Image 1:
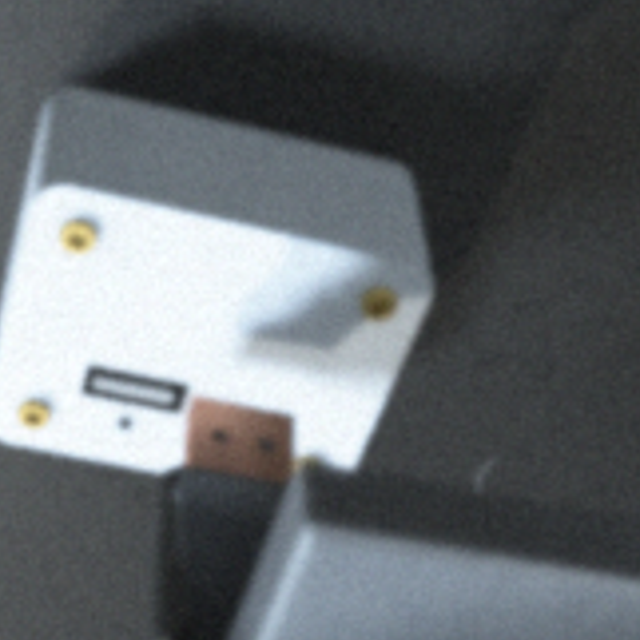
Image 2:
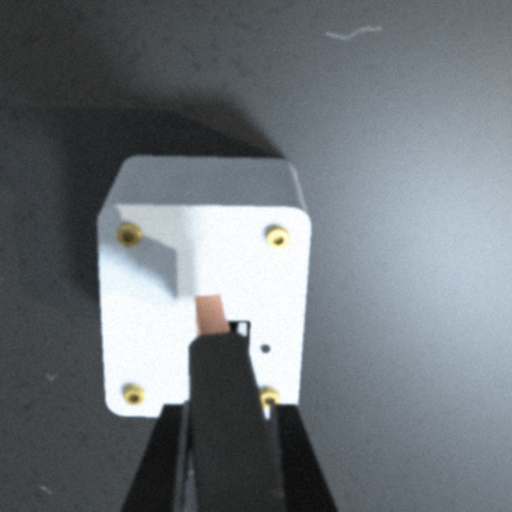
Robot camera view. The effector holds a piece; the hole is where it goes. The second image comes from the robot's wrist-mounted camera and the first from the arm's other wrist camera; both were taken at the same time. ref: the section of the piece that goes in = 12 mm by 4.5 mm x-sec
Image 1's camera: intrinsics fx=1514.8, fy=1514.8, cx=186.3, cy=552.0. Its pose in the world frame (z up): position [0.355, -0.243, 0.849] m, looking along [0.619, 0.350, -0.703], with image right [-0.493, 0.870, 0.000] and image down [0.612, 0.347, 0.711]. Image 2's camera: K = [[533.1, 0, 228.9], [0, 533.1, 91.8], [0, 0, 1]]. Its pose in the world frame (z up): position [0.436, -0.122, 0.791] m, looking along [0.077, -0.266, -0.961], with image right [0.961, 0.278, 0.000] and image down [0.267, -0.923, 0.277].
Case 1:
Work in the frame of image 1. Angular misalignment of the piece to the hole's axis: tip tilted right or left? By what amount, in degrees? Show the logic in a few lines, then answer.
Tip at [239, 414]
10 mm back along its center line: [237, 483]
If it were straight, that would be at [242, 474]
The difference has a component of 4.3 px left
At about 9.13 px/mm, that's 4.3 / 9.13 = 0.5 mm
Its back end leans asin(0.5 / 10) = 3° that way, so its tip points right
So: Right, 3°
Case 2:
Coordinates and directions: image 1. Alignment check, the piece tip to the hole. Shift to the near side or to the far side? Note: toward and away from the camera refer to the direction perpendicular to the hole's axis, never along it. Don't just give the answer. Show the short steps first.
Image 1: tip at [239, 414], hole at [134, 389]
Image 2: tip at [208, 323], hole at [237, 347]
Let g be the gap along the axis, d the offset away from image 1's camera, and s the offset to the right in image 1
s ≈ 12.2 mm
In image 1 it looks 2.4 mm out along the axis: 0.63 g + 0.77 d - 0.04 s = 2.4
In image 2 it looks -4.8 mm across the axis (right is positive): 0.98 d - 0.21 s = -4.8
Solving: g = 7.4 mm, d = -2.3 mm
So: Far side
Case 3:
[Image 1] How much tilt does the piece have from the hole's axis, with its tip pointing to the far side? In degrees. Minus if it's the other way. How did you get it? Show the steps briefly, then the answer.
Tip at [239, 414]
10 mm back along its center line: [237, 483]
If it were straight, that would be at [242, 474]
The difference has a component of 9.7 px to the far side
At about 6.74 px/mm, that's 9.7 / 6.74 = 1.4 mm
Its back end leans asin(1.4 / 10) = 8° that way, so its tip points to the near side
So: -8
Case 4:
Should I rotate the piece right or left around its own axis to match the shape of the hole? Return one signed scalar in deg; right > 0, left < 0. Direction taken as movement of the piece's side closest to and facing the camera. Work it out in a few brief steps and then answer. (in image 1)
Across its tip, its midline runs from [188, 405] to [290, 424]
Matched to the hole, that would run from [188, 404] to [290, 425]
So it's rolled about 1° left
So: +1
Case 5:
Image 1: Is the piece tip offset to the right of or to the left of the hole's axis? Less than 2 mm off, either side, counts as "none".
Right
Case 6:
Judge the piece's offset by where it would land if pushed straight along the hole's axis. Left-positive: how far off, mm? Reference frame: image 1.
-12.2 mm
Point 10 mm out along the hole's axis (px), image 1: [132, 445]
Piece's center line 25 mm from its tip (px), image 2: [231, 466]
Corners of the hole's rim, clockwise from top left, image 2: [224, 319], [251, 319], [249, 375], [223, 374]
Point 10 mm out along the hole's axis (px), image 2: [238, 391]
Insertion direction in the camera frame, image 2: [0.00, -0.28, 0.96]
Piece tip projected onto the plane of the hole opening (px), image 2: [209, 295]
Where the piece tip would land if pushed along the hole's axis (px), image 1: [238, 374]
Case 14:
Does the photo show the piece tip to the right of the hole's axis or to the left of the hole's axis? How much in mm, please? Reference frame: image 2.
Left, 5.2 mm
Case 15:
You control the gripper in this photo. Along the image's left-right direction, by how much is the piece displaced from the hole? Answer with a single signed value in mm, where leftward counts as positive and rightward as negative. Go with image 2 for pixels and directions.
+5.2 mm
